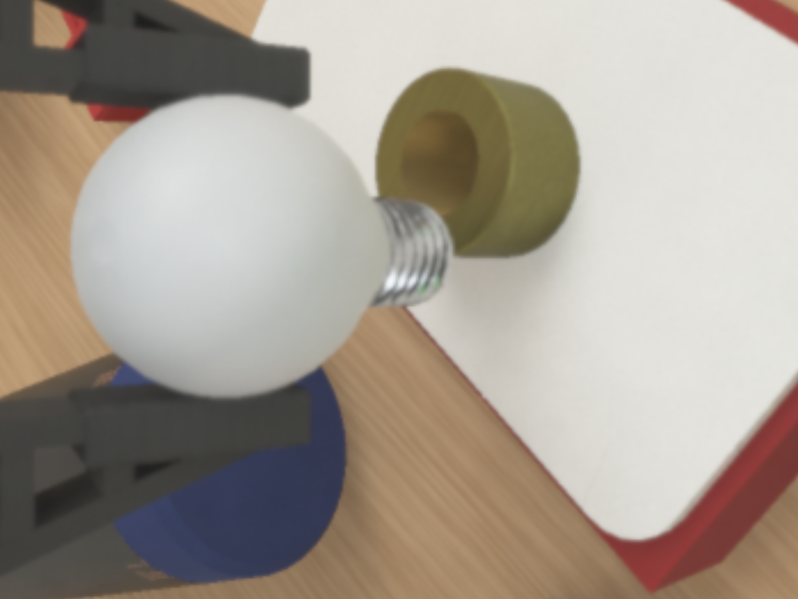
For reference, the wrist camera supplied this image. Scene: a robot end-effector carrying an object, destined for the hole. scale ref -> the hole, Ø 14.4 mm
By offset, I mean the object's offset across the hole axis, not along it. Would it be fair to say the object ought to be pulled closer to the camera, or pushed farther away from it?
pushed

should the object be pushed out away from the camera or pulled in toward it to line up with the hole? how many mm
pushed out away from the camera, 1.5 mm

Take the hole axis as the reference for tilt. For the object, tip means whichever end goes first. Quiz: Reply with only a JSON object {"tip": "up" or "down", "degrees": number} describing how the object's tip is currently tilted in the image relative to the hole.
{"tip": "down", "degrees": 2}

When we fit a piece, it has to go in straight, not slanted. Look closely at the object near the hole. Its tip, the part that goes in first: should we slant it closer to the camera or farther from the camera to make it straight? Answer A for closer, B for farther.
A

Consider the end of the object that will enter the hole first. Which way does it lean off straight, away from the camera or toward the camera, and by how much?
Away from the camera, 9°

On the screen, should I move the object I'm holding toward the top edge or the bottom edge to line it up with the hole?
top

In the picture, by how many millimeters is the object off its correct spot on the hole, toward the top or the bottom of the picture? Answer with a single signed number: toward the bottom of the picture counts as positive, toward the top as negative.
+12.3 mm

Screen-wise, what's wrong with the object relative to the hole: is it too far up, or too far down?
It's too far down on the screen.
